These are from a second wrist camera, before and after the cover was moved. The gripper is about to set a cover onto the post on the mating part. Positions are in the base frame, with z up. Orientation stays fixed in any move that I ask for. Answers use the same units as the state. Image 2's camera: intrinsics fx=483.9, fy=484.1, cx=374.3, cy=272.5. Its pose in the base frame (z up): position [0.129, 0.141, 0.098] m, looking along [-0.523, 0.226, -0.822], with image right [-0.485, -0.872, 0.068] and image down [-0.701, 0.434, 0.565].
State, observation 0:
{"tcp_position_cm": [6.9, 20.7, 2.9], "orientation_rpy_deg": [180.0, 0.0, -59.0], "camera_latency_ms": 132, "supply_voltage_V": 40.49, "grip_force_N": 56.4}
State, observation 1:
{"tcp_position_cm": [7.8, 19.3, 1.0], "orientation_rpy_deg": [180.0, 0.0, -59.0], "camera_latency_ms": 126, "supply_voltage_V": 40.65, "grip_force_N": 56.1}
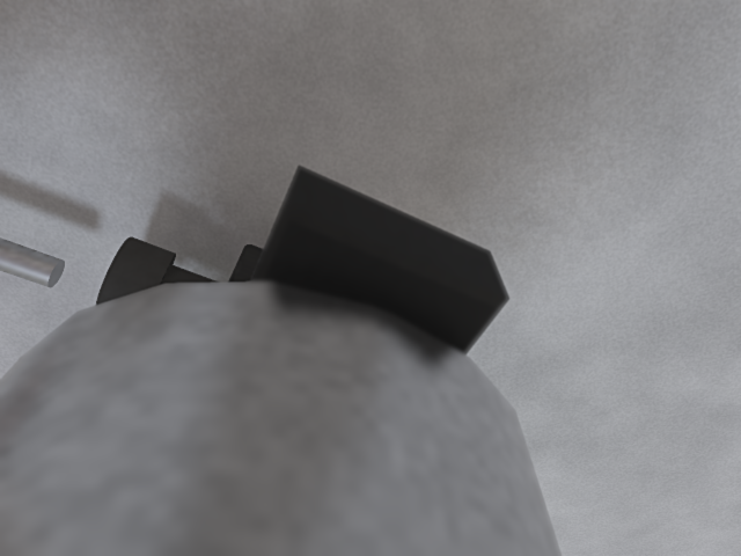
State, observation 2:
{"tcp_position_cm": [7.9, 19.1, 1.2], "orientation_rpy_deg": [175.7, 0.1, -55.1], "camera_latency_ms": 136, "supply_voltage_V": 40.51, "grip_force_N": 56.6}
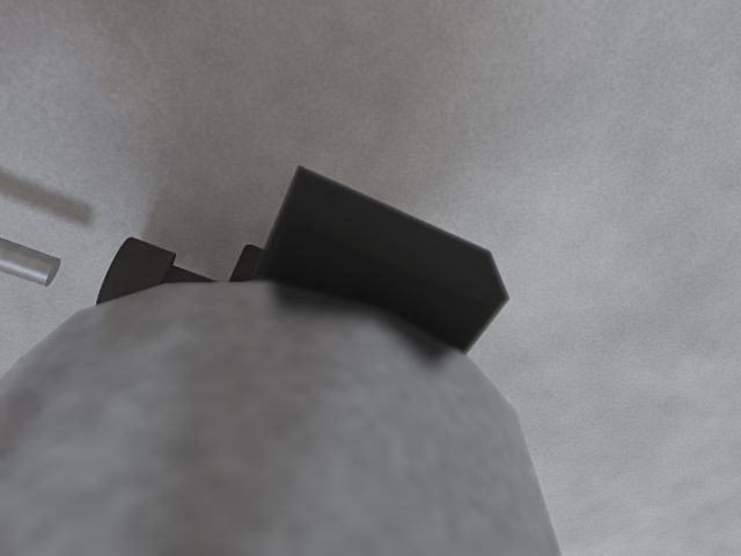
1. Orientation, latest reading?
[175.7, 0.1, -55.1]
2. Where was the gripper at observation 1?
[7.8, 19.3, 1.0]
